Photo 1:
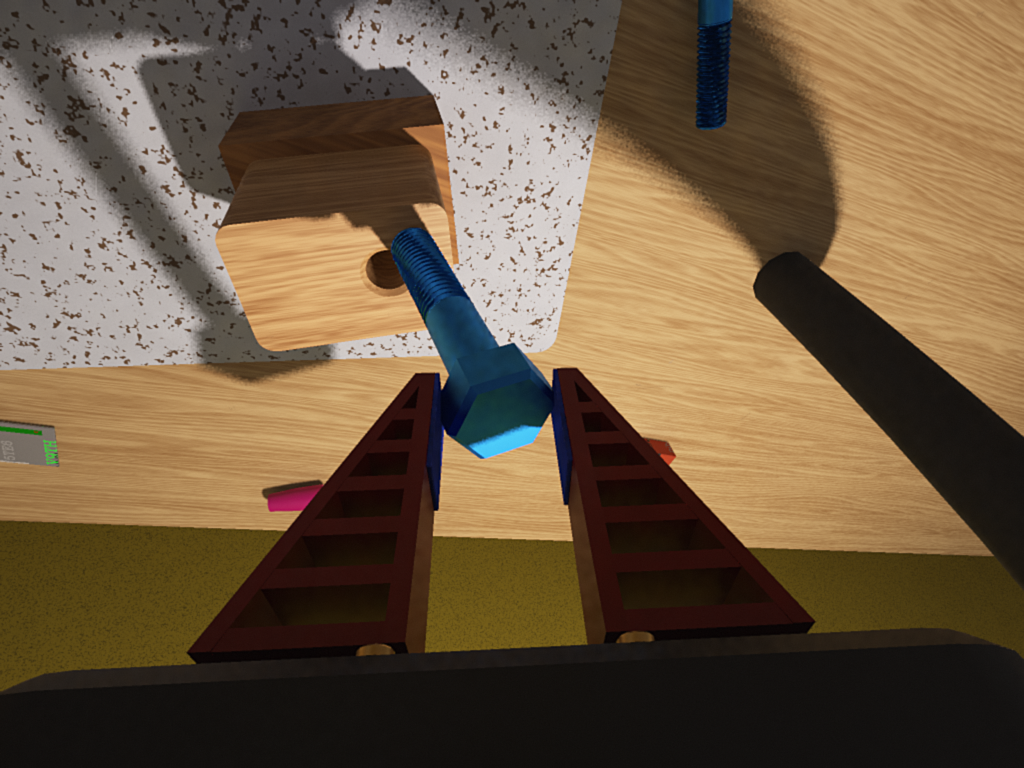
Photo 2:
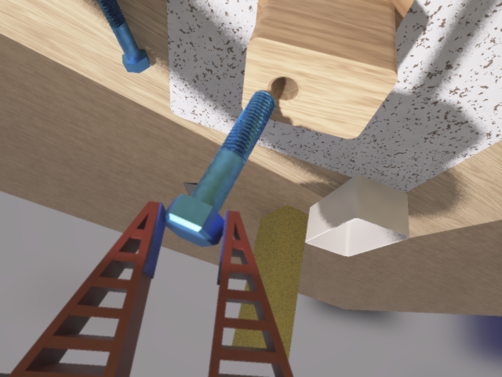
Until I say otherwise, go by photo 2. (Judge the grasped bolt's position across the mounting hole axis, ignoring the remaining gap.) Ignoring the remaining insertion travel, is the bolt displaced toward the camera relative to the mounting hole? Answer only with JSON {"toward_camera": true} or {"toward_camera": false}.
{"toward_camera": false}

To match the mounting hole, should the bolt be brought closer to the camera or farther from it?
Closer

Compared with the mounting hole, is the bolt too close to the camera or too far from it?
Too far

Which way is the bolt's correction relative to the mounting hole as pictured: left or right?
Right

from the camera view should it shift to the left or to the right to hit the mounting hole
to the right

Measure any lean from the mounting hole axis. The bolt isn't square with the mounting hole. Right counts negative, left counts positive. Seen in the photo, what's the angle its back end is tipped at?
10.2°

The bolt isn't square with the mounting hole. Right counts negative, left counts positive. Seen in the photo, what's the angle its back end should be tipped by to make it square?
-10.2°

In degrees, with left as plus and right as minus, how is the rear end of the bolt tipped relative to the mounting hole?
+10.2°
